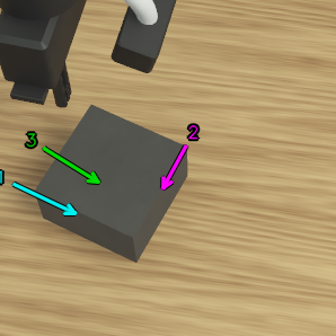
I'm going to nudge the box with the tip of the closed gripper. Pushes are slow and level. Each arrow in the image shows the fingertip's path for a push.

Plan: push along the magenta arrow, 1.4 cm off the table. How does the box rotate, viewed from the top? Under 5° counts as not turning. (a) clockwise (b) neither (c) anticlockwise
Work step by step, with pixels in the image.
The push goes from (185, 146) to (163, 187).
In the image, it goes mostly down.
The center of mass is at (113, 183). Projected to the push's height, it's at (114, 188).
The push's line passes right of the center of mass.
Pushing down, right of the center of mass, turns it clockwise.
Answer: a
